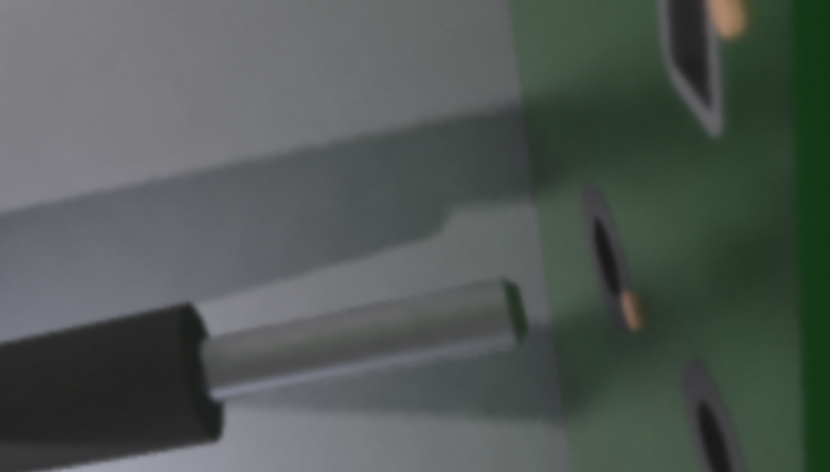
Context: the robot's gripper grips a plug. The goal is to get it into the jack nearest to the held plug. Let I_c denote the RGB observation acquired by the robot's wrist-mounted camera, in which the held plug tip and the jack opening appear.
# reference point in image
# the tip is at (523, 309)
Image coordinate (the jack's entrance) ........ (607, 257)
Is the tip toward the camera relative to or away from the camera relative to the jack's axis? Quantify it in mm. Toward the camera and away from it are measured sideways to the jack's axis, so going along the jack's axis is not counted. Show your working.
Tip at (523, 309), jack at (607, 257)
Gap along the axis ≈ 5.2 mm
Pushed straight in, it lands at (625, 286)
Its miss has a component of 9.9 px toward the camera
Scale that way ≈ 3.72 px/mm
Offset = 9.9 / 3.72 = 2.7 mm
So: 2.7 mm toward

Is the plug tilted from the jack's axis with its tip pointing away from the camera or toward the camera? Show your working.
If it were straight, the plug would be seen about 82° from end-on
It's seen about 93° from end-on
Its rear end leans 93 - 82 = 11° away from the camera, so its tip points toward the camera
So: Toward

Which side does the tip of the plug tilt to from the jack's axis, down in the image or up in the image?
Down

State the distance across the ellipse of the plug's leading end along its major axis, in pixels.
50

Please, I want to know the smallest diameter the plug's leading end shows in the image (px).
3

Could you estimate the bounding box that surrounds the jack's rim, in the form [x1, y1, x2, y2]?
[594, 216, 620, 297]

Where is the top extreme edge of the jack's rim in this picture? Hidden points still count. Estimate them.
(596, 216)

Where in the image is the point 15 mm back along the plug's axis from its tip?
(251, 362)
